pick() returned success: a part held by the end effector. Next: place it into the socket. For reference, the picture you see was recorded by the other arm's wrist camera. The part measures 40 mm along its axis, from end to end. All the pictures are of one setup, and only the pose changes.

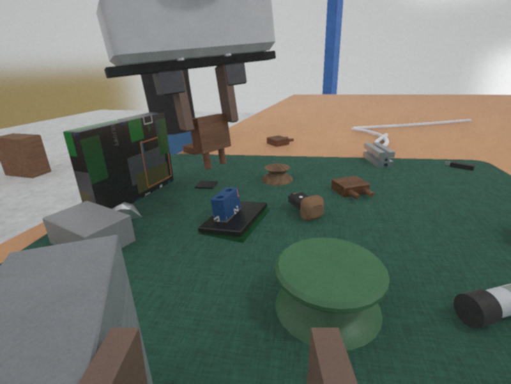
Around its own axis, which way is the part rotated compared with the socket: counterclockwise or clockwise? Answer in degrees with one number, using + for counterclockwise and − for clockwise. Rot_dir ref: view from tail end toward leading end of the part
-18
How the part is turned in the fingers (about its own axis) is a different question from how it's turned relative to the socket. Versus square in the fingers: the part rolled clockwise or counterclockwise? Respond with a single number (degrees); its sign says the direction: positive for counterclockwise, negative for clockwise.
20
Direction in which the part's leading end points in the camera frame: [0.11, 0.94, 0.32]

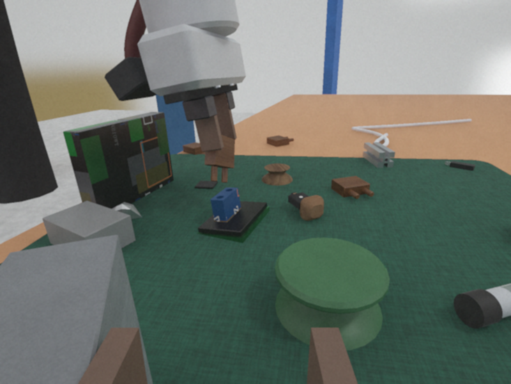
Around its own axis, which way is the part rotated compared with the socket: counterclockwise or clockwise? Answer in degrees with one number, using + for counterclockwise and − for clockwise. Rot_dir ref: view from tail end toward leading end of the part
-3
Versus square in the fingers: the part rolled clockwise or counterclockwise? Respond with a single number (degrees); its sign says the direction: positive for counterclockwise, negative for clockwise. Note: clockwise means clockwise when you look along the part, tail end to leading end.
-14
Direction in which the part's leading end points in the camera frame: [-0.04, 1.00, -0.02]

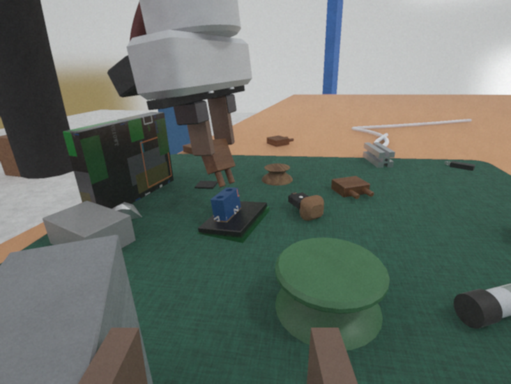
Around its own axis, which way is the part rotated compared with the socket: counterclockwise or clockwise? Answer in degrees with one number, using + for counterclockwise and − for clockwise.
0
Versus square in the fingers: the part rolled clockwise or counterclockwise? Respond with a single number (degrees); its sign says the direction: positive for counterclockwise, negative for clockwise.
1
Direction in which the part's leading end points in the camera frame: [0.33, 0.94, 0.06]

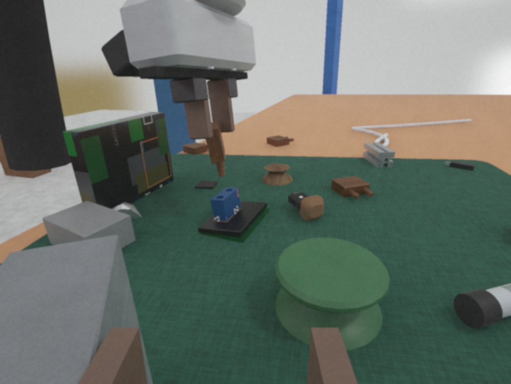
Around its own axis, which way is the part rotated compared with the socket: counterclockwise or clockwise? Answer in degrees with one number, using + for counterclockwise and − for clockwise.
28
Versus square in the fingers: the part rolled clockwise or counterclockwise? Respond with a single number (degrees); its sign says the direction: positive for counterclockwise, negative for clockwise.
28
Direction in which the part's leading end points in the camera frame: [0.16, 0.89, 0.42]

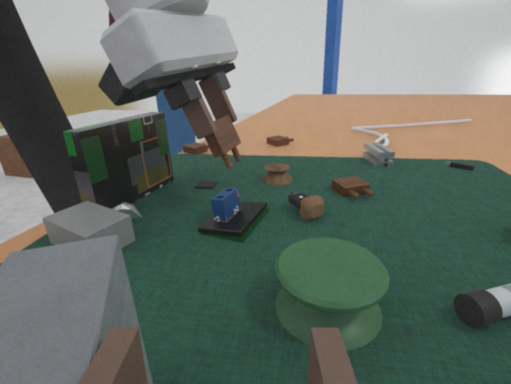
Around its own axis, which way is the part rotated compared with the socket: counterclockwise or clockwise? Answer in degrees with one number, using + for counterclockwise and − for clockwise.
-4
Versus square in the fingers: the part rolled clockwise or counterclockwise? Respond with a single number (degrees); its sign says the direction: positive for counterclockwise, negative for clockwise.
-4
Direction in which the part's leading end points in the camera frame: [0.40, 0.87, 0.28]

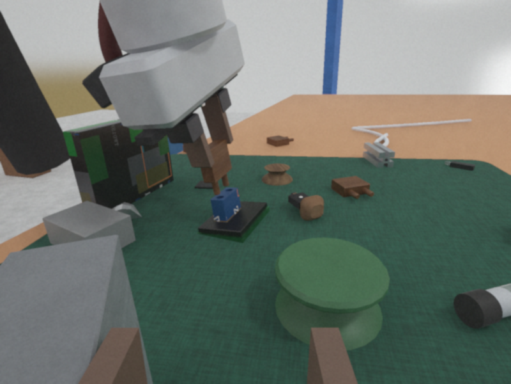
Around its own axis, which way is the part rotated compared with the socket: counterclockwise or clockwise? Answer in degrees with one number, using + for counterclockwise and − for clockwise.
0
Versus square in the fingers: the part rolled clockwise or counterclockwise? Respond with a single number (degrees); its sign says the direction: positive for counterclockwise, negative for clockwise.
0
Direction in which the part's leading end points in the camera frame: [0.16, 0.89, 0.43]

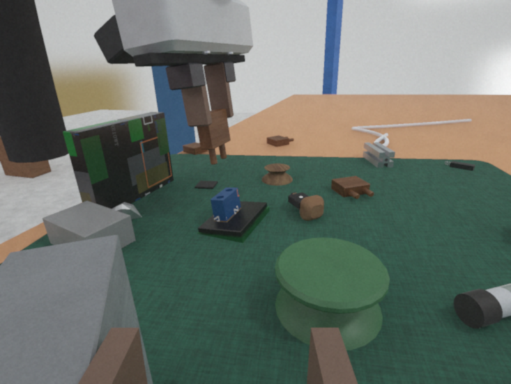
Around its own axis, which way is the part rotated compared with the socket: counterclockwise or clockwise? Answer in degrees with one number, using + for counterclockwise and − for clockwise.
0
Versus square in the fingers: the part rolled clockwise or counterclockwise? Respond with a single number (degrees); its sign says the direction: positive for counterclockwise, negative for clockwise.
0
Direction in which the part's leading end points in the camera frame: [0.12, 0.93, 0.35]

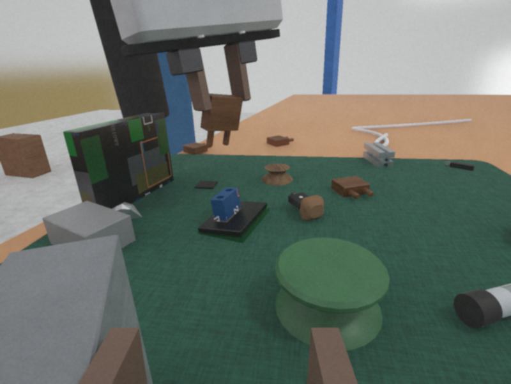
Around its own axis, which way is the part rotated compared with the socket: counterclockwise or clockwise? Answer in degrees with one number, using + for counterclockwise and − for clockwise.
-26
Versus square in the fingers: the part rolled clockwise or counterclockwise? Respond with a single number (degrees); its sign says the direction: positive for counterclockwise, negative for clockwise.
0
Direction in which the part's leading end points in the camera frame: [-0.18, 0.89, 0.41]
